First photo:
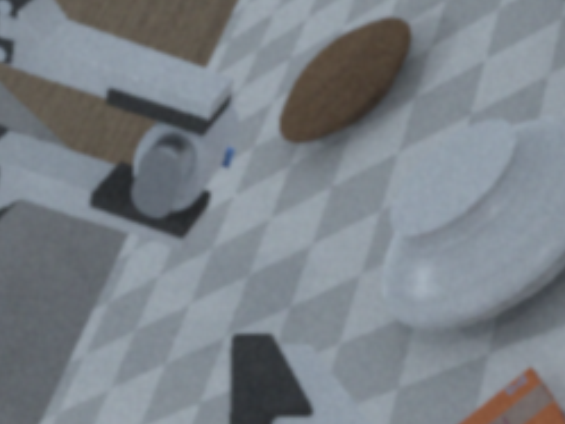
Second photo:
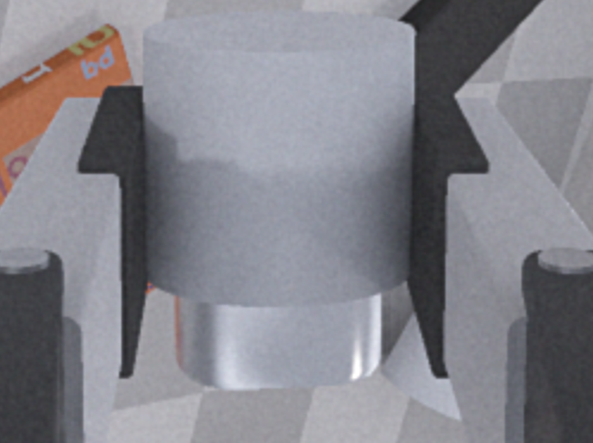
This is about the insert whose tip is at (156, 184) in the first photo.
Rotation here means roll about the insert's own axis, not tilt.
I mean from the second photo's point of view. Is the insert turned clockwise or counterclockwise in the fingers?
Counterclockwise
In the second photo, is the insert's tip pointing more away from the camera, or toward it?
Away
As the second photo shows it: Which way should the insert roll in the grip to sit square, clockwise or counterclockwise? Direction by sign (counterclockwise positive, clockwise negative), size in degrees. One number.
-5
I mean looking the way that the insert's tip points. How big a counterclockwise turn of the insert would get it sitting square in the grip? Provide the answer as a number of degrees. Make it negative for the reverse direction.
-5
